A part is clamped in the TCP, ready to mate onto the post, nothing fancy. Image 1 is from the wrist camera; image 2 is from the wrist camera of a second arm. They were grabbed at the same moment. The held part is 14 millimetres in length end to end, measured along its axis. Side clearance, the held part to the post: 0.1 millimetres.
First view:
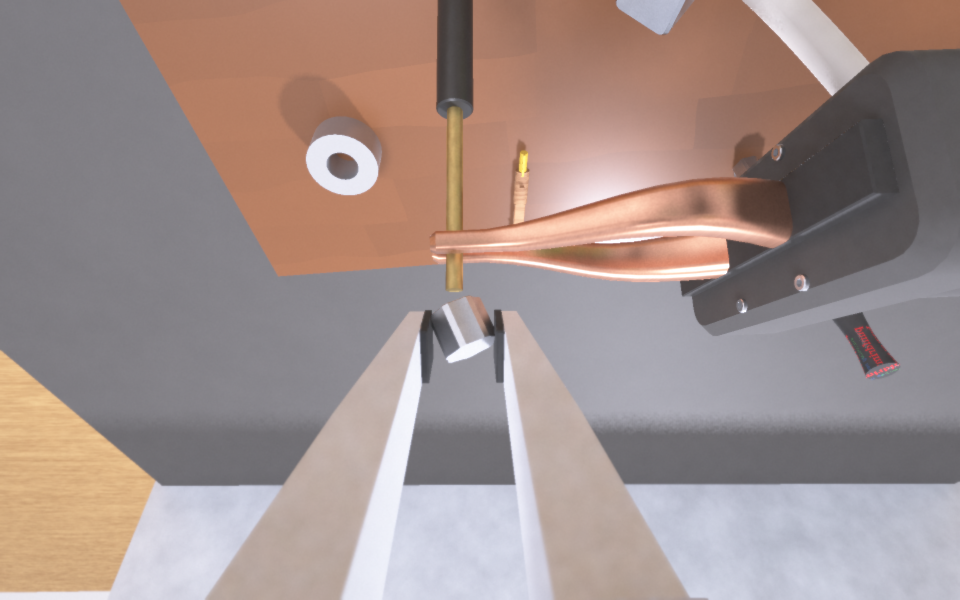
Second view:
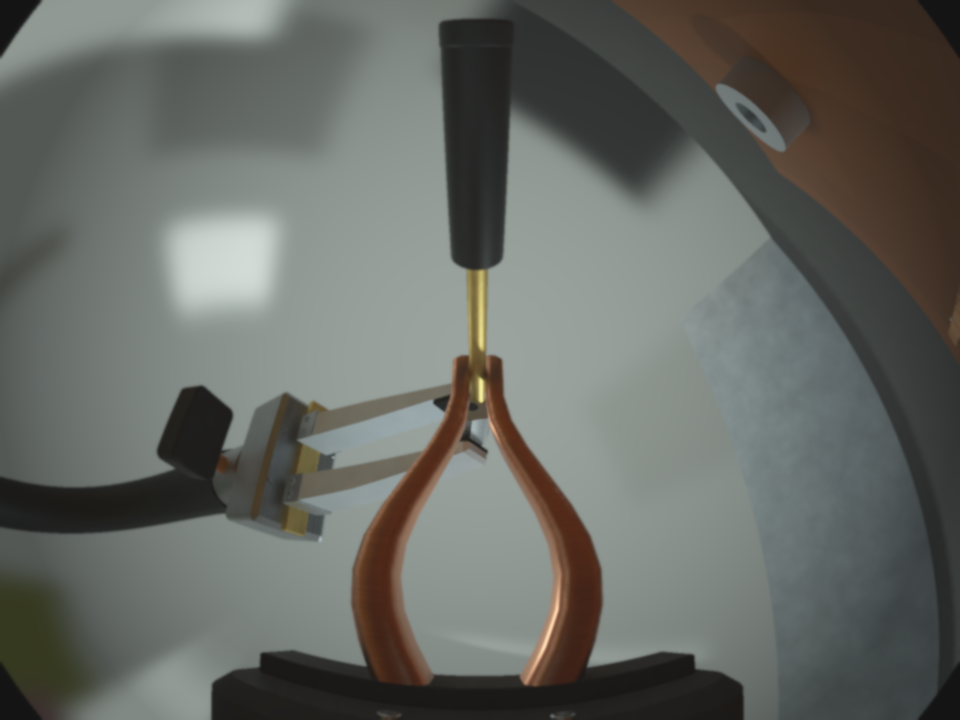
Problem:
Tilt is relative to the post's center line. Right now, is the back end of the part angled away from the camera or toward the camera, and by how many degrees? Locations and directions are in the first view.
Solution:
Toward the camera, 8 degrees

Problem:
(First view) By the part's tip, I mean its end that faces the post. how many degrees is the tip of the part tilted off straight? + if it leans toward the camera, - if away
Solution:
-8°

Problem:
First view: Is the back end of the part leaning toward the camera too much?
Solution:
Yes

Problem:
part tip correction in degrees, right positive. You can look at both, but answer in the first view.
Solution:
24

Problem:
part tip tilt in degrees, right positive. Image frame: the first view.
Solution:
-24

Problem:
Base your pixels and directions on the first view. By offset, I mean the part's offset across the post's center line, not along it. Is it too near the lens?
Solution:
Yes
